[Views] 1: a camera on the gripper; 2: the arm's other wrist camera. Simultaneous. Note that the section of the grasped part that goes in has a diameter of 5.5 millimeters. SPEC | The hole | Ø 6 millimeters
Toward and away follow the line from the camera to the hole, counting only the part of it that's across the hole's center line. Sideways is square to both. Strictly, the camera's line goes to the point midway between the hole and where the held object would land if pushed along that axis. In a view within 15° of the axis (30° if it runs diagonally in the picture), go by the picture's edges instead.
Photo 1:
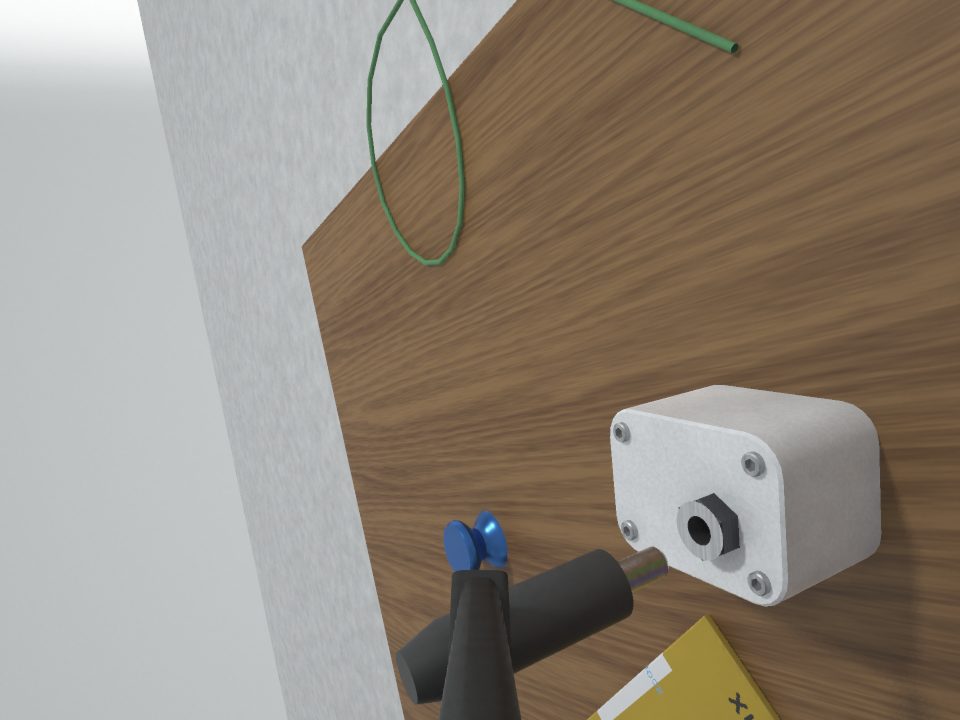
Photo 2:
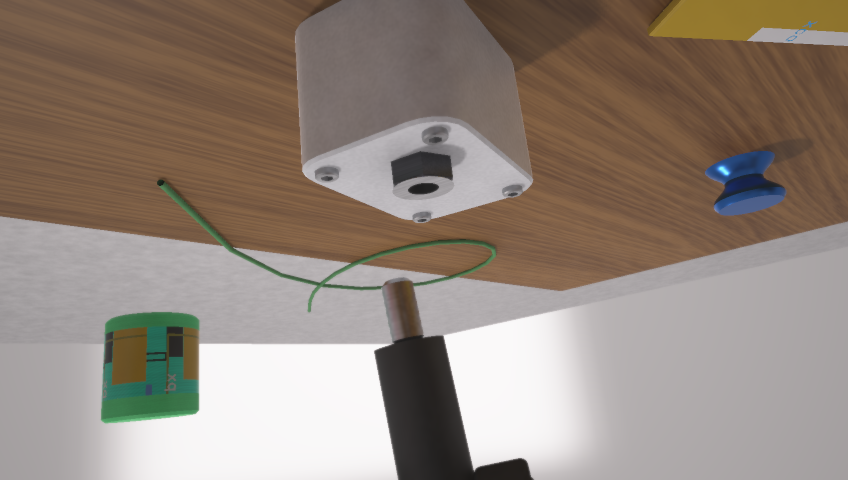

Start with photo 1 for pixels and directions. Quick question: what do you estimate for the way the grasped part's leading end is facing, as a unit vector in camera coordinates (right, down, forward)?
[0.88, -0.24, 0.42]
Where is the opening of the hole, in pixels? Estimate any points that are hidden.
(699, 530)
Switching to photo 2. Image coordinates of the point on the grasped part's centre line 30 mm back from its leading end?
(433, 462)
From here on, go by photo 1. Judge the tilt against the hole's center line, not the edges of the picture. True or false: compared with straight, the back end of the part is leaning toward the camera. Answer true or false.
false
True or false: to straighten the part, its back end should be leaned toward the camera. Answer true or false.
true
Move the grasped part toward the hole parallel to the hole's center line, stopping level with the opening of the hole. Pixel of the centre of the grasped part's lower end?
(733, 529)
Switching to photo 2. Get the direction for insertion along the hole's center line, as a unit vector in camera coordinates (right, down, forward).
[-0.11, -0.95, 0.28]
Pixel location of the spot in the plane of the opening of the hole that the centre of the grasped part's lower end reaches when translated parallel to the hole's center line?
(386, 180)
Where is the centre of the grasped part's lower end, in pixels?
(395, 280)
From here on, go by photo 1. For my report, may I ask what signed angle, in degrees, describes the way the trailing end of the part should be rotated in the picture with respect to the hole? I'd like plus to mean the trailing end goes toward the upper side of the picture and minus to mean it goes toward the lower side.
+2°
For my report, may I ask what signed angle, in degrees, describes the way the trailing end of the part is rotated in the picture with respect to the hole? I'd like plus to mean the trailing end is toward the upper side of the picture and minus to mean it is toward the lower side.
-2°
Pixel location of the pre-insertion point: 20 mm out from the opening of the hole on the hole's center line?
(622, 561)
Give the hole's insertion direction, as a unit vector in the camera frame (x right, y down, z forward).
[0.85, -0.17, 0.49]
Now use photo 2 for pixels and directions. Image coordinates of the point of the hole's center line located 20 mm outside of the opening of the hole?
(435, 290)
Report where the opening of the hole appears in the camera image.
(423, 188)
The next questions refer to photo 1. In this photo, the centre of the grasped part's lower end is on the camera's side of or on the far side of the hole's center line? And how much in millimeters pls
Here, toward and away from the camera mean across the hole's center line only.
camera's side, 9 mm
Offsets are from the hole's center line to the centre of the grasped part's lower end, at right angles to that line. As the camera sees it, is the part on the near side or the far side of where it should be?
the near side
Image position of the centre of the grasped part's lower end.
(660, 559)
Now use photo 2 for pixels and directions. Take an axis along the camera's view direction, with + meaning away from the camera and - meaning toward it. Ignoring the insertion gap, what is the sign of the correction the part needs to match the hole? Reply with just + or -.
+
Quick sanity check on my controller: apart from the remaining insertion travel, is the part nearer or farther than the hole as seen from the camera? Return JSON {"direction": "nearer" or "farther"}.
{"direction": "nearer"}
